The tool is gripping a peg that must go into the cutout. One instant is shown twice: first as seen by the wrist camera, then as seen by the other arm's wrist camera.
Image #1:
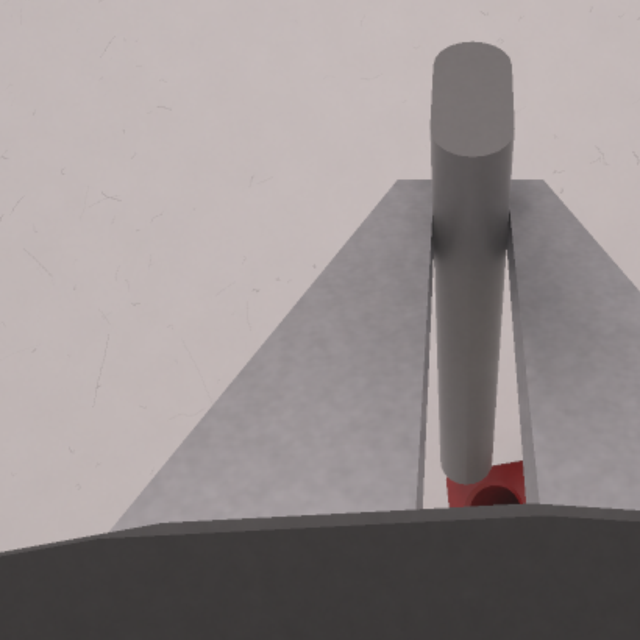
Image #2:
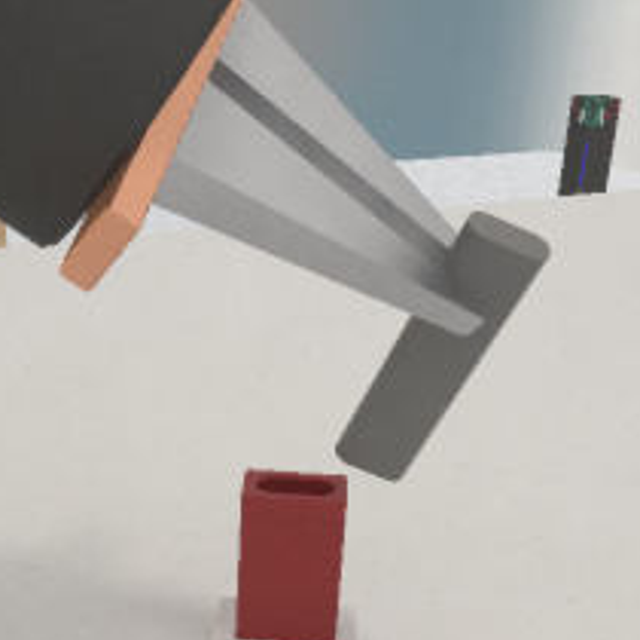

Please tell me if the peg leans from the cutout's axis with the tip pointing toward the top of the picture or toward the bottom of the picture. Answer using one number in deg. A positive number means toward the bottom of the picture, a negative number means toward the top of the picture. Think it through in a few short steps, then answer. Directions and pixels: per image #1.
Tip at [466, 432]
50 mm back along its center line: [470, 219]
If it were straight, that would be at [296, 374]
The difference has a component of 185.0 px toward the top of the picture
At about 8.89 px/mm, that's 185.0 / 8.89 = 20.8 mm
Its rear end leans asin(20.8 / 50) = 25° that way, so its tip points toward the bottom of the picture
Answer: 25

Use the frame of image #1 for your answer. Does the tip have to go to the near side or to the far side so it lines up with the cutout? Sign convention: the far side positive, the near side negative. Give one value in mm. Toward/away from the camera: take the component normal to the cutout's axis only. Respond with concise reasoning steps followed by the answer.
Image #1: tip at [466, 432], cutout at [497, 545]
Image #2: tip at [369, 460], cutout at [295, 485]
Let g be the gap along the axis, d the offset away from image #1's camera, and s the offset downward in image #1
s ≈ -15.8 mm
In image #1 it looks 5.2 mm out along the axis: 0.33 g + 0.93 d + 0.15 s = 5.2
In image #2 it looks 6.8 mm out along the axis: 0.91 g + 0.39 d + 0.13 s = 6.8
Solving: g = 7.4 mm, d = 5.5 mm
Answer: -5.5

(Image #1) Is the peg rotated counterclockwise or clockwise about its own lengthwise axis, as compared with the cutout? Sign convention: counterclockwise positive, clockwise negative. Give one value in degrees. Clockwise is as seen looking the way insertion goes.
-4

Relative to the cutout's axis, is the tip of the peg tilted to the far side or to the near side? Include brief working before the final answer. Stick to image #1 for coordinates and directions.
Tip at [466, 432]
50 mm back along its center line: [470, 219]
If it were straight, that would be at [296, 374]
The difference has a component of 108.9 px to the near side
At about 7.93 px/mm, that's 108.9 / 7.93 = 13.7 mm
Its rear end leans asin(13.7 / 50) = 16° that way, so its tip points to the far side
Answer: far side

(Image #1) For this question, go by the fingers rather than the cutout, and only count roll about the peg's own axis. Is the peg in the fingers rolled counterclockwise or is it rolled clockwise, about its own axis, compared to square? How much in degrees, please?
clockwise, 1 degree
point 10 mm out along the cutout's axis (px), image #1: [474, 544]
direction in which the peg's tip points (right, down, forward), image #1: [0.01, 0.66, 0.75]
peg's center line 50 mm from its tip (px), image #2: [466, 304]
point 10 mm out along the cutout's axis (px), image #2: [297, 445]
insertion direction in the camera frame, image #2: [-0.04, 0.90, 0.43]
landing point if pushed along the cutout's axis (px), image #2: [367, 489]
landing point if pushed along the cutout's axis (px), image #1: [483, 438]

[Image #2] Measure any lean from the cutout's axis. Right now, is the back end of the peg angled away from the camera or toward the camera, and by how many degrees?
Toward the camera, 24 degrees
